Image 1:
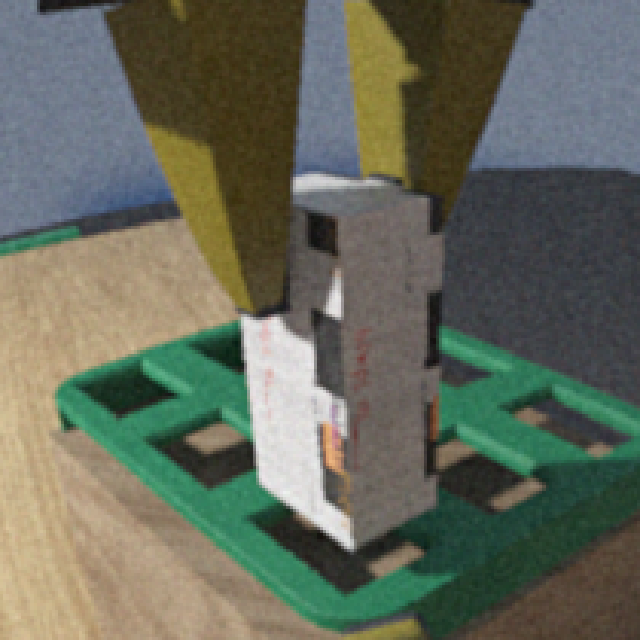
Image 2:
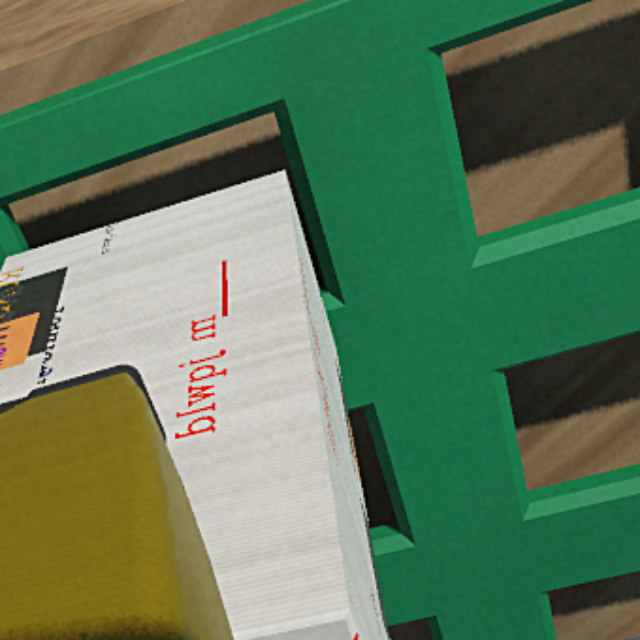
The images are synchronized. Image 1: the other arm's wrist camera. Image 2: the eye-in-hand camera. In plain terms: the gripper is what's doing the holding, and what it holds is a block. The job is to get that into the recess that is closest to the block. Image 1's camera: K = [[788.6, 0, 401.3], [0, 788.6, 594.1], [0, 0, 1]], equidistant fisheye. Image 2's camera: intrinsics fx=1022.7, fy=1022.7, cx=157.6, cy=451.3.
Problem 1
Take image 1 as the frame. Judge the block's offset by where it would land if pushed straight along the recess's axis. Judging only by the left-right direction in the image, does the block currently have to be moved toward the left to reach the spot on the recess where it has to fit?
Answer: Yes
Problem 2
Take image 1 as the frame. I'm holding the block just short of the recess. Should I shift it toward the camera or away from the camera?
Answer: I should shift it toward the camera.
